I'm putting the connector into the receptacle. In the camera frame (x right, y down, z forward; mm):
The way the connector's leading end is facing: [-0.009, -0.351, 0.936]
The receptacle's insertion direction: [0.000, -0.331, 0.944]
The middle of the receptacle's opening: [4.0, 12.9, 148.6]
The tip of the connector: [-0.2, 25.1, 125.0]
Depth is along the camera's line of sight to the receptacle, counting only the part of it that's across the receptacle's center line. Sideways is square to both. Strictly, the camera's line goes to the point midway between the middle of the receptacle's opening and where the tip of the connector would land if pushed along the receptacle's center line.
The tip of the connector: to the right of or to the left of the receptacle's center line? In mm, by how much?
Left, 4.3 mm
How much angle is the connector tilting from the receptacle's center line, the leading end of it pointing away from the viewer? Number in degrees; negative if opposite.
-1.2
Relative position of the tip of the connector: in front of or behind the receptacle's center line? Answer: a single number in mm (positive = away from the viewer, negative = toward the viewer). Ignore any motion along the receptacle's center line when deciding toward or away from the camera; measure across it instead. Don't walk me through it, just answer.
+3.5
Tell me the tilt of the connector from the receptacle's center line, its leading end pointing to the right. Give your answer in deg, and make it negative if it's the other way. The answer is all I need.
-0.5
